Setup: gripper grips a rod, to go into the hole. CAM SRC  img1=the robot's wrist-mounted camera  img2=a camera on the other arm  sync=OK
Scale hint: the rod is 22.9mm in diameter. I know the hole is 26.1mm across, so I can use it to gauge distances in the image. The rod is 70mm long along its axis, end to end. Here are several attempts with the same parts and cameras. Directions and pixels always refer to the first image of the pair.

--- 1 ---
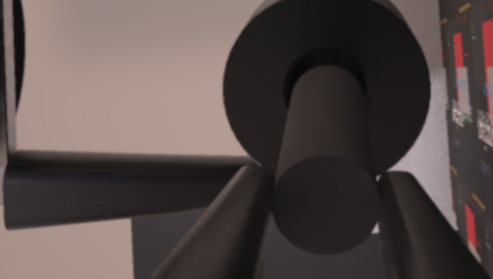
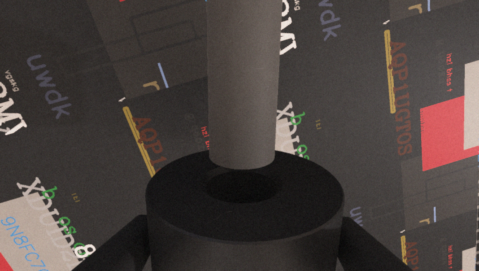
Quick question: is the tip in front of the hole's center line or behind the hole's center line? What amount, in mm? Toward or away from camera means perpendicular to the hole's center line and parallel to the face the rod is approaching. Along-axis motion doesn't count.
0.0 mm
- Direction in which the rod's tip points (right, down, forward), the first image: [0.03, -0.23, 0.97]
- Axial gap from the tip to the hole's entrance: 10.4 mm

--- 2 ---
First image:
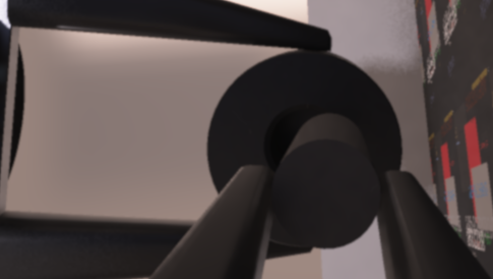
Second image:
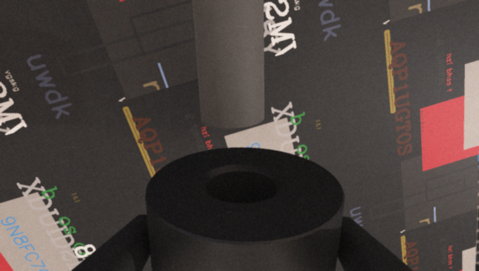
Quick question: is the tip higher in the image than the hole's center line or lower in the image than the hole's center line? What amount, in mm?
Higher, 2.8 mm
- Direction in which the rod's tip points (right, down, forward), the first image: [0.04, 0.03, 1.00]
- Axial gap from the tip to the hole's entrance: 21.7 mm

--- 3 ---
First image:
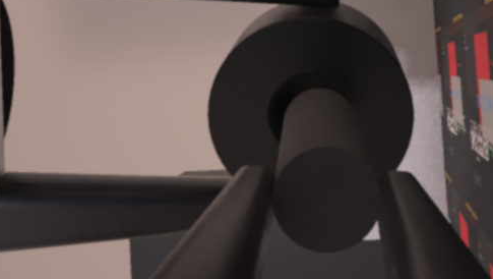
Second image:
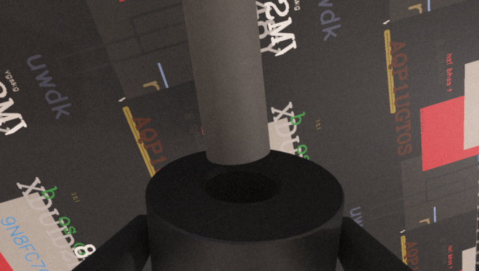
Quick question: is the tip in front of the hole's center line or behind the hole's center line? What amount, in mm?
In front, 1.2 mm
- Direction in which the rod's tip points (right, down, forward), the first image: [-0.01, -0.10, 0.99]
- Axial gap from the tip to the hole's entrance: 10.5 mm

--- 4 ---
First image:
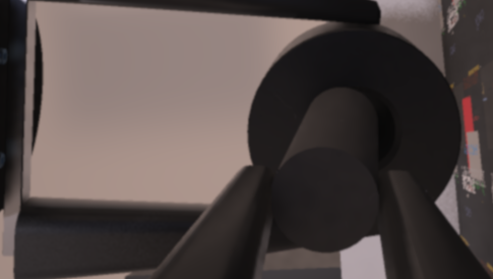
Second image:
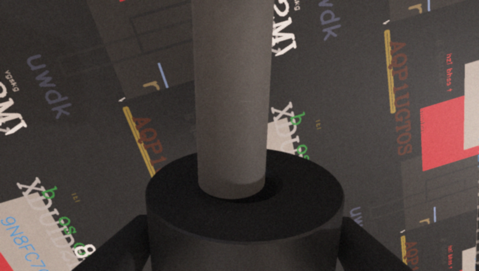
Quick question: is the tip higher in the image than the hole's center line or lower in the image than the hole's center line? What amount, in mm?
Higher, 3.8 mm
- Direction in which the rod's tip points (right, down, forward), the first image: [0.10, -0.11, 0.99]
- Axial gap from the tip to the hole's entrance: 3.2 mm

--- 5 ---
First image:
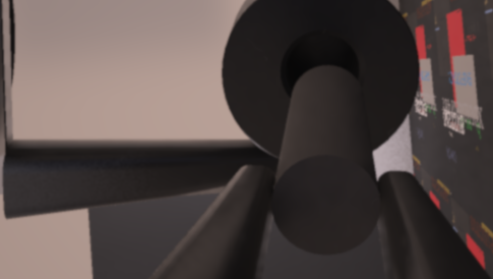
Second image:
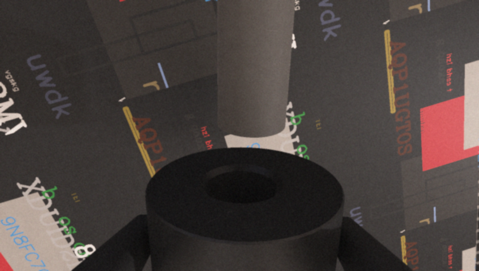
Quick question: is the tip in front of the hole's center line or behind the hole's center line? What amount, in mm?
Behind, 3.1 mm
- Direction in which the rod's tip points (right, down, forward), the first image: [0.03, -0.23, 0.97]
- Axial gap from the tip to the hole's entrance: 22.1 mm

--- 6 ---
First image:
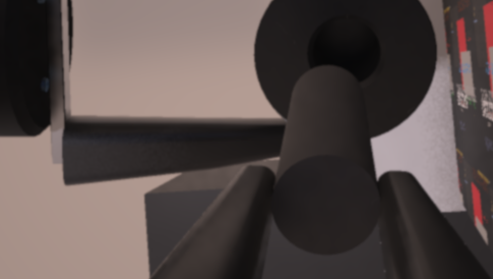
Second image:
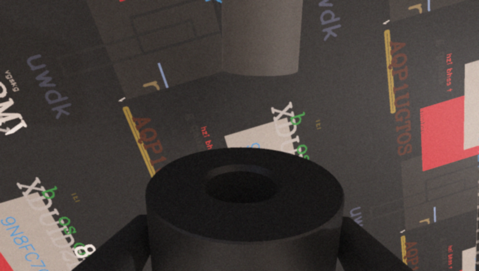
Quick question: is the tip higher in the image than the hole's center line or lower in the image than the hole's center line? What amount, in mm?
Lower, 4.6 mm
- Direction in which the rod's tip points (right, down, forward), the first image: [0.03, -0.23, 0.97]
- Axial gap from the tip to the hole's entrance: 41.7 mm
